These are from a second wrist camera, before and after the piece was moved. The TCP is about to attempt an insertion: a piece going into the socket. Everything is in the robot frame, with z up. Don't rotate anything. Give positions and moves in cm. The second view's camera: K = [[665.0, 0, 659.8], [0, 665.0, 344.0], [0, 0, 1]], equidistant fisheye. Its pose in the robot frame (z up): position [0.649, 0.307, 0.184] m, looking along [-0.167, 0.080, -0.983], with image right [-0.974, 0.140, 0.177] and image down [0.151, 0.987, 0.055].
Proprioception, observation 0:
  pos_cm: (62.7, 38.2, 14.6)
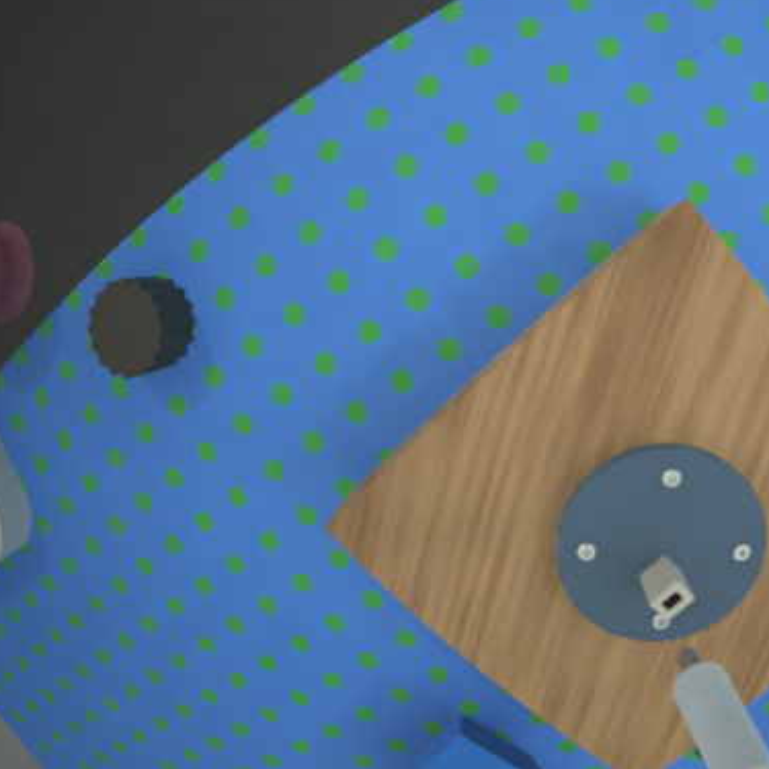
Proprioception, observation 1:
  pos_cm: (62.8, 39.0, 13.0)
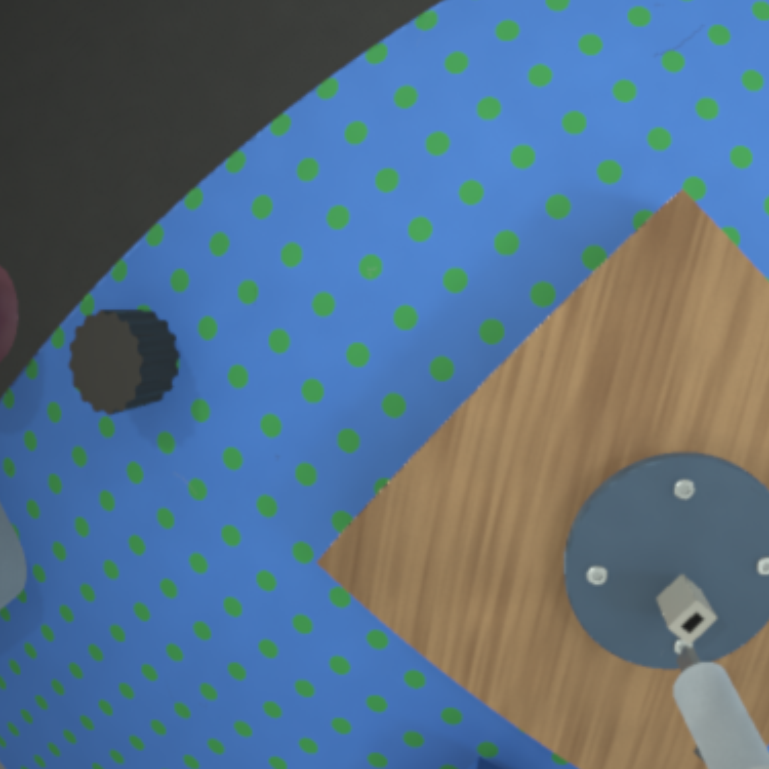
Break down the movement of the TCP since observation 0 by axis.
(0.1, 0.8, -1.6)

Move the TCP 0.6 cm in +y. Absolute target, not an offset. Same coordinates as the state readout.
(62.8, 39.6, 13.0)

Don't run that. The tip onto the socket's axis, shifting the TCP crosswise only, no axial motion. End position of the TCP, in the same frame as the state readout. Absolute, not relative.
(62.4, 38.8, 13.0)
